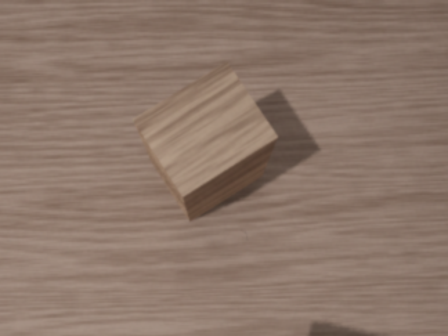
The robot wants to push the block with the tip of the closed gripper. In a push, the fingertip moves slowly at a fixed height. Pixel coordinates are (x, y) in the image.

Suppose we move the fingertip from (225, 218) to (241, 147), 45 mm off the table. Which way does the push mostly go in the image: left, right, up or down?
up

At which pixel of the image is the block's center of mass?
(206, 151)

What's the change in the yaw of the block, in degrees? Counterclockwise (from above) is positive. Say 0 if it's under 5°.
27
